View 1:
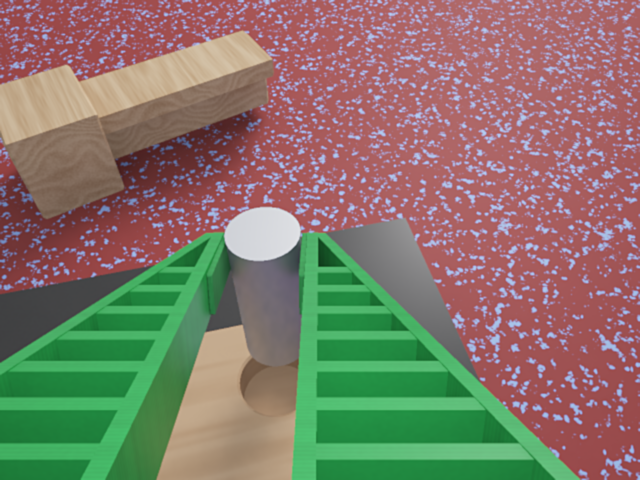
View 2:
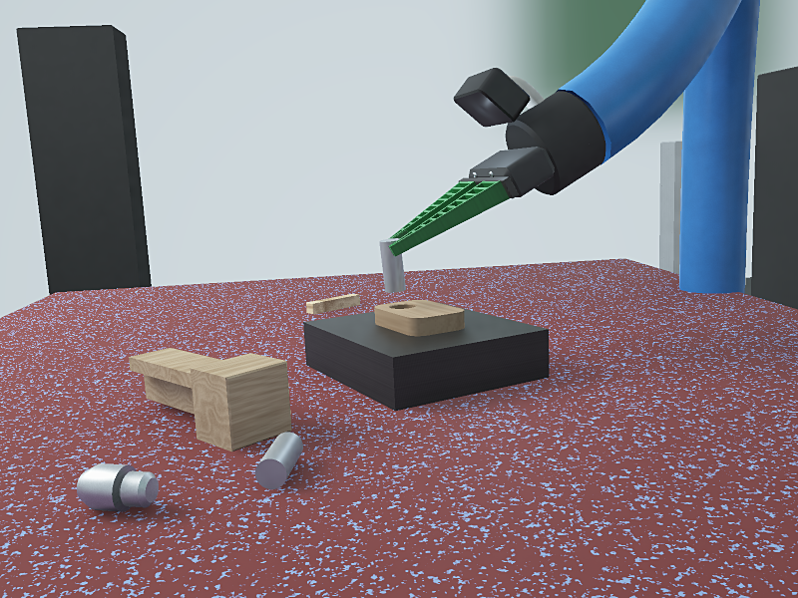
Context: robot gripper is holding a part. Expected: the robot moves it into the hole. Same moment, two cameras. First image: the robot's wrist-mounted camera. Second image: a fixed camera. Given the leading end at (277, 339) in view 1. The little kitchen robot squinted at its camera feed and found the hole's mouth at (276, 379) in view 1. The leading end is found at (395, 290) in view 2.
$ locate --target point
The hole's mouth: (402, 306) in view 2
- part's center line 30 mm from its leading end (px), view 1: (266, 261)
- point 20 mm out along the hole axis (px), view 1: (271, 341)
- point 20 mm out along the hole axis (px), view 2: (401, 280)
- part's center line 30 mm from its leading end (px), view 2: (391, 251)
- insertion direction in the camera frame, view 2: [0.05, 0.98, 0.17]
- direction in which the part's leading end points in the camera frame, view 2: [0.11, 0.97, 0.20]
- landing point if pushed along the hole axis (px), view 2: (396, 306)
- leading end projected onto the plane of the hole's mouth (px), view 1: (280, 363)

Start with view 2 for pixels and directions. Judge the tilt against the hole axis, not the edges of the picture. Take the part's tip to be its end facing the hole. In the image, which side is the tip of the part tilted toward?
Right

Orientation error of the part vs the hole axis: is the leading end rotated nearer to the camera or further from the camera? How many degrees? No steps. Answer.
further, 2 deg

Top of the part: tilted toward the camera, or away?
Toward

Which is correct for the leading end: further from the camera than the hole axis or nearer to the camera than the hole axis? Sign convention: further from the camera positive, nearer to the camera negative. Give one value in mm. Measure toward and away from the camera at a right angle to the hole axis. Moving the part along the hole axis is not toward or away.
0

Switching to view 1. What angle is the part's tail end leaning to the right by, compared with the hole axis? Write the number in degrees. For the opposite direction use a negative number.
0

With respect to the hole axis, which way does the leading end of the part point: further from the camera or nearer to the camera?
nearer
